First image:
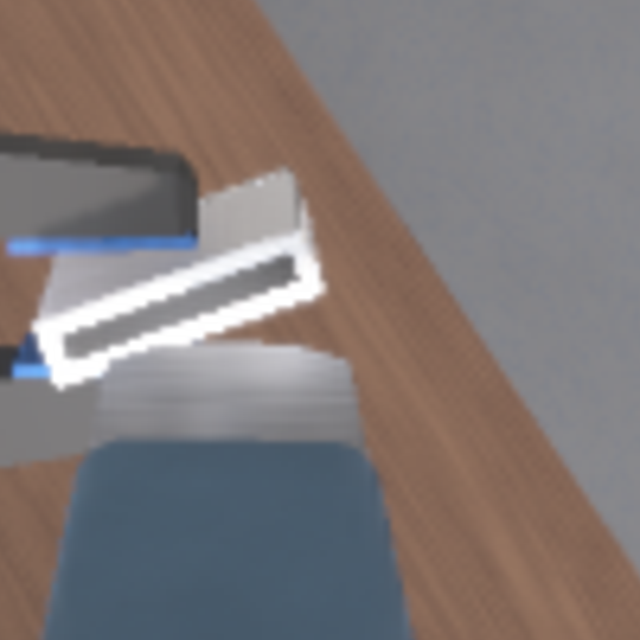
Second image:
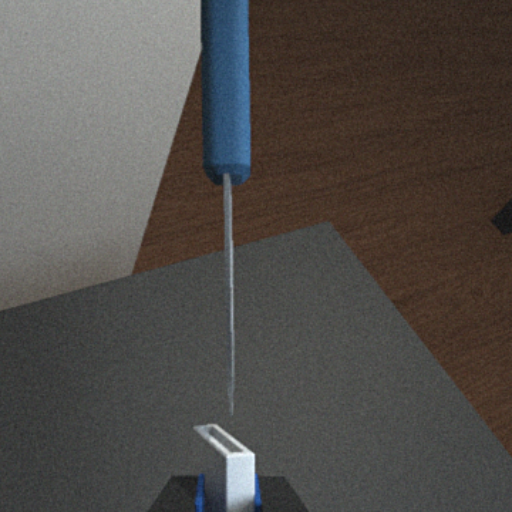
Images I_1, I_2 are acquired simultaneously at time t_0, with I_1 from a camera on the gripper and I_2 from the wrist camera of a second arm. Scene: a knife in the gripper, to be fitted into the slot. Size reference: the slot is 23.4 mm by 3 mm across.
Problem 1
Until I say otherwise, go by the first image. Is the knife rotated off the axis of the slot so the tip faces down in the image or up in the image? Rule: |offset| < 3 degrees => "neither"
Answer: neither

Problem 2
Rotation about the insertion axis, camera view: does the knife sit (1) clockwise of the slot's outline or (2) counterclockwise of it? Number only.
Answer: 1

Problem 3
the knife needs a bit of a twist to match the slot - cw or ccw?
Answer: ccw

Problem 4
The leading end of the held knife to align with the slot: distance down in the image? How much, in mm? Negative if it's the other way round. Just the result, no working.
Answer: -2.3

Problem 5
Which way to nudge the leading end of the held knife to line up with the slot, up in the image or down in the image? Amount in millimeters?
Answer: 2.3 mm up
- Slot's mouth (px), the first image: (179, 308)
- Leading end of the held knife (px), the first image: (227, 346)
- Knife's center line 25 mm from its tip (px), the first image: (227, 411)
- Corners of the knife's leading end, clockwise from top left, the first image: (164, 343), (290, 344), (290, 350), (164, 349)
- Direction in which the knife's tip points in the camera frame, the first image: [0.05, 0.01, 1.00]
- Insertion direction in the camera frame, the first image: [0.05, 0.00, 1.00]
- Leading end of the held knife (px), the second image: (231, 409)
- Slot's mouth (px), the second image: (220, 438)
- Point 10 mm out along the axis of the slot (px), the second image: (220, 394)
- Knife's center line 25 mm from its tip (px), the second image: (229, 303)
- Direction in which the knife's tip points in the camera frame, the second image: [0.02, 1.00, -0.01]
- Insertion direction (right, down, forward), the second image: [0.01, 1.00, -0.02]
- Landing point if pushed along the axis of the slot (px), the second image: (231, 433)
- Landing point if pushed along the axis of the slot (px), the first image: (226, 333)

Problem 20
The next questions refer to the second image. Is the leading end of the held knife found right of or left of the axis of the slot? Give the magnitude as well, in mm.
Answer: 2.5 mm right

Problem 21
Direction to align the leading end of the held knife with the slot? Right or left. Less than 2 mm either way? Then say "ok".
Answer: Left

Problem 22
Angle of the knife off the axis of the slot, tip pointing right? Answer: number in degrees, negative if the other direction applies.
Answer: +1

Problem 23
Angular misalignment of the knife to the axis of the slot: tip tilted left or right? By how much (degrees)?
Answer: 1 degree right

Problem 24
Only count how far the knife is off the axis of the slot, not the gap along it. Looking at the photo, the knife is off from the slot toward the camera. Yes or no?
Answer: No

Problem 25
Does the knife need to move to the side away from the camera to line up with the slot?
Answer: No
